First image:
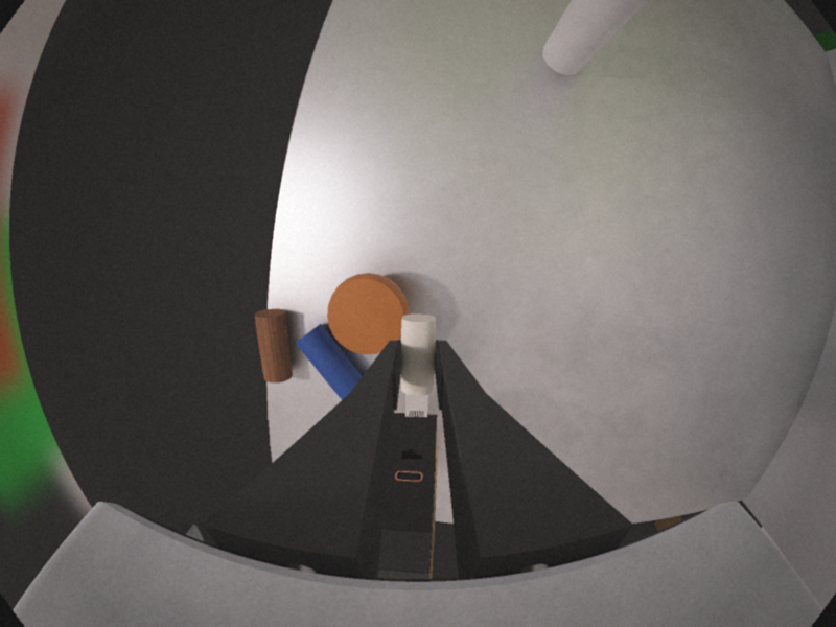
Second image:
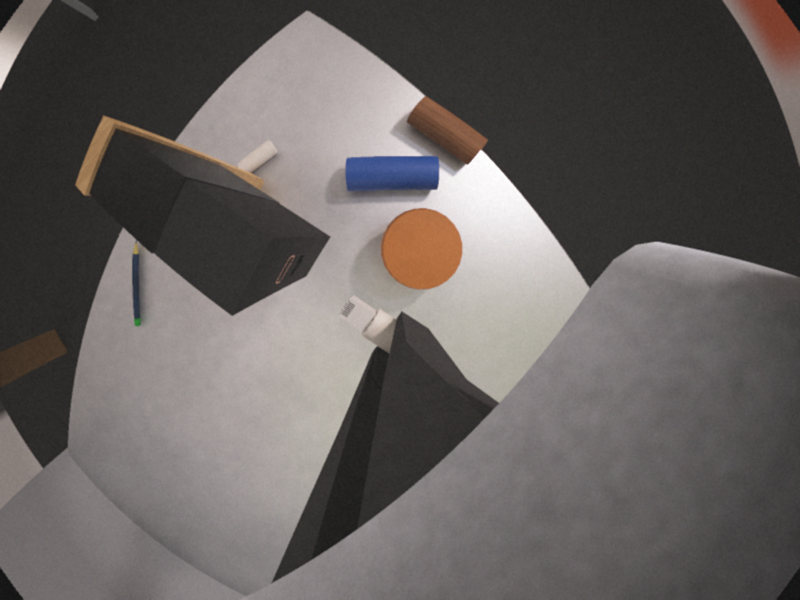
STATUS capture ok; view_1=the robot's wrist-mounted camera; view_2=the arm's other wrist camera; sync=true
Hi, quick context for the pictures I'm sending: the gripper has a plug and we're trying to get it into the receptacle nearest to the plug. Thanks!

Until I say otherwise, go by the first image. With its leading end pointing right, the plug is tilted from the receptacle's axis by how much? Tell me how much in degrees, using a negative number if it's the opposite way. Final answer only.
-1
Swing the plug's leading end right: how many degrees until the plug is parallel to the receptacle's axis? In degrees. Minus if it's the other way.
1
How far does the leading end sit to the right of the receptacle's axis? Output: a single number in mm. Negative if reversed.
2.7
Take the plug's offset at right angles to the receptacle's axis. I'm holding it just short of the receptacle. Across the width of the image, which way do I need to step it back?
To the left.
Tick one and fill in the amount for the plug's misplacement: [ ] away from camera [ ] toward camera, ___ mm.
Toward camera, 1.8 mm
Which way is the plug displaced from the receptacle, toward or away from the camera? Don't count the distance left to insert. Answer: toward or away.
toward
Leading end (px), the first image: [416, 413]
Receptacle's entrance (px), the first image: [411, 455]
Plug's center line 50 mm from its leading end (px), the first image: [418, 325]
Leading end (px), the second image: [345, 305]
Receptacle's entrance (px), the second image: [296, 265]
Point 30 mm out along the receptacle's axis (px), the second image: [345, 297]
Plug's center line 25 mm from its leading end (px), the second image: [386, 332]
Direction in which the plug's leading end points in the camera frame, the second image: [-0.81, -0.56, -0.16]
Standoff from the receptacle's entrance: 31.9 mm
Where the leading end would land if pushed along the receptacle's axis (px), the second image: [293, 270]
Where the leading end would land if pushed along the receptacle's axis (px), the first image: [416, 457]
